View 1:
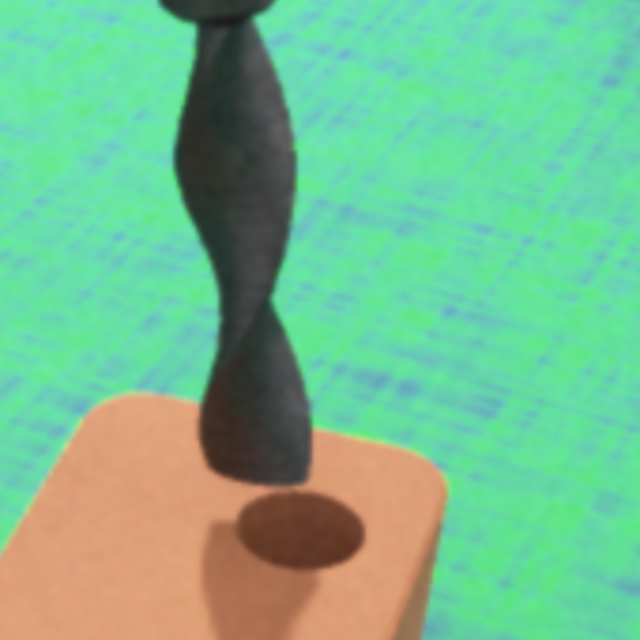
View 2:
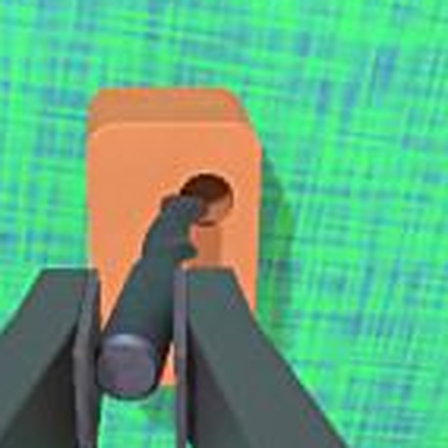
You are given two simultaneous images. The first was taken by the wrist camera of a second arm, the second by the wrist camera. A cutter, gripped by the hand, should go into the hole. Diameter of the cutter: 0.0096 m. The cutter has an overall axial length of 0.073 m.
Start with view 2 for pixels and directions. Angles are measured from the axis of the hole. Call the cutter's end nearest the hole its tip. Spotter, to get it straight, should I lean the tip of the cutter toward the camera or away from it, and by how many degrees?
Toward the camera, 5°
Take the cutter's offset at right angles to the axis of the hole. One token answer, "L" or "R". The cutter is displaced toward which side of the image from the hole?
L
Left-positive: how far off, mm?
4.1 mm
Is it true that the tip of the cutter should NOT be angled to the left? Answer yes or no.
no
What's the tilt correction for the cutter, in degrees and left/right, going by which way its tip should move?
9° left
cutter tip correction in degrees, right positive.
-9
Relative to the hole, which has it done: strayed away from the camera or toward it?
toward
